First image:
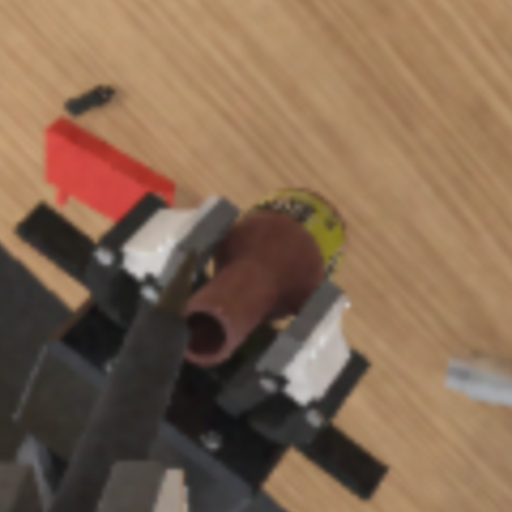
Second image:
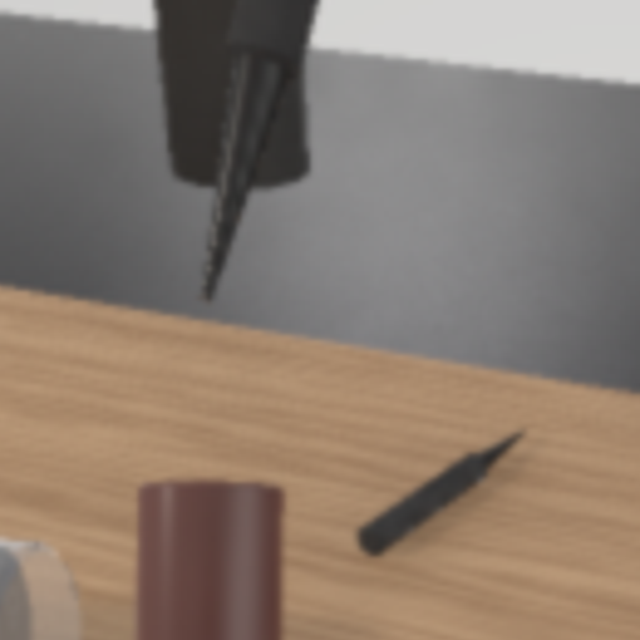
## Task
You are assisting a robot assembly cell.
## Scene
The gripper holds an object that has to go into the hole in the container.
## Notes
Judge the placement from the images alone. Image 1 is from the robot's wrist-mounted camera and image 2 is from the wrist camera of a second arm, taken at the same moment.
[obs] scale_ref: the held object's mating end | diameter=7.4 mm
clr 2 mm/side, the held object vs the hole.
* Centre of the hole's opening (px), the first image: [202, 334]
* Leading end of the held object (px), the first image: [192, 251]
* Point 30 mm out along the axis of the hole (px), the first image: [151, 386]
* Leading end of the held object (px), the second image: [205, 300]
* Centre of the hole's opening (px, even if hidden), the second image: [212, 486]
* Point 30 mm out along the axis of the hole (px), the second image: [214, 218]
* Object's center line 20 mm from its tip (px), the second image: [241, 155]
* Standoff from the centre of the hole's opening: 27 mm
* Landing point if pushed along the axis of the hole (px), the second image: [203, 506]
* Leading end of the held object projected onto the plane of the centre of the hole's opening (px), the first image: [237, 215]
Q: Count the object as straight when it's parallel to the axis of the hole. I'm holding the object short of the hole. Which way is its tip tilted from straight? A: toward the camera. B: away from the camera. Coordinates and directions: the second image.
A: B
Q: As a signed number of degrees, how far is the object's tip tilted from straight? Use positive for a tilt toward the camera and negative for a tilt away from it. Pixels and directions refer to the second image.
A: -4°
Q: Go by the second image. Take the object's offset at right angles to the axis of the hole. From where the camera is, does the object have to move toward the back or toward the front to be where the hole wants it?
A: front
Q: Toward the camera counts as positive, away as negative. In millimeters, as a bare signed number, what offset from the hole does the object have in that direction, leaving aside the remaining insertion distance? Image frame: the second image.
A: -30
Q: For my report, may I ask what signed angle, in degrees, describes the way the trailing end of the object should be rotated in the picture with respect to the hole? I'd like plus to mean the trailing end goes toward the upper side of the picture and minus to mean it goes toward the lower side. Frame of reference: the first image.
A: +8°
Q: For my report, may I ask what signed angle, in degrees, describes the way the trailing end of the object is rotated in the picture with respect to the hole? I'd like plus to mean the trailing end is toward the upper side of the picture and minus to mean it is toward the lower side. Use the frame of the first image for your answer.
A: -8°
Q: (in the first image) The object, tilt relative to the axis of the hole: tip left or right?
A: Left
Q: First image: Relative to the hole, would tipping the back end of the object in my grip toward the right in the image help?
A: No
